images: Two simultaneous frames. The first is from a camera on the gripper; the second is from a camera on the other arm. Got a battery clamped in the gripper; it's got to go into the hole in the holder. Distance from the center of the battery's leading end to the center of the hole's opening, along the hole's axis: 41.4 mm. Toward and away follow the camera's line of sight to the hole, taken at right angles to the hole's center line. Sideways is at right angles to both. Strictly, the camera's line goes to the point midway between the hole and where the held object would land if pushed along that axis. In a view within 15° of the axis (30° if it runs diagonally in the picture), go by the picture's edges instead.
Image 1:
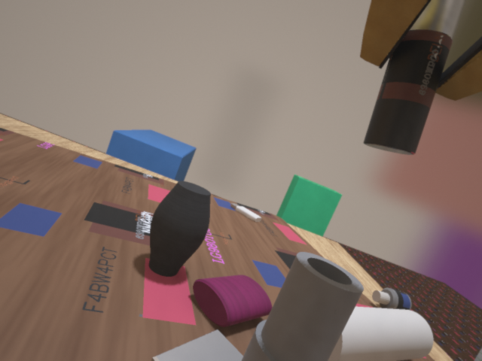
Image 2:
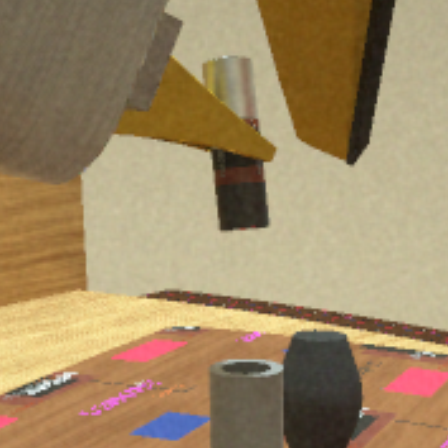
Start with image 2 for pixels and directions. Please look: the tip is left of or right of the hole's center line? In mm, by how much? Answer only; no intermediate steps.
0.0 mm
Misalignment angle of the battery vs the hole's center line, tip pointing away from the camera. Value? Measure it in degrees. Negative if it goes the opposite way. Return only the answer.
-6
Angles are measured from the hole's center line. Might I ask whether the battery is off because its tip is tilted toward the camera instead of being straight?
Yes
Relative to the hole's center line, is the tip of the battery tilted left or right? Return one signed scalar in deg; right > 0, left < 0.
5
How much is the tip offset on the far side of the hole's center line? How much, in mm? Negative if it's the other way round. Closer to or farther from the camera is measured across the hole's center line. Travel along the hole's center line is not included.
-0.1
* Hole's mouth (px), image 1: (329, 270)
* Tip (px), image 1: (387, 149)
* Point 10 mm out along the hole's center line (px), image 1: (342, 242)
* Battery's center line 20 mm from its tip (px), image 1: (409, 82)
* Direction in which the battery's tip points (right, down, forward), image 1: [-0.25, 0.96, 0.13]
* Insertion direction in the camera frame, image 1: [-0.38, 0.92, 0.14]
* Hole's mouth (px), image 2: (246, 367)
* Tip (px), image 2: (244, 229)
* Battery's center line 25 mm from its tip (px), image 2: (235, 144)
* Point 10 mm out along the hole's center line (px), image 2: (245, 335)
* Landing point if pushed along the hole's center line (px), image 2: (246, 367)
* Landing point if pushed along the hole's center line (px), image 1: (329, 270)
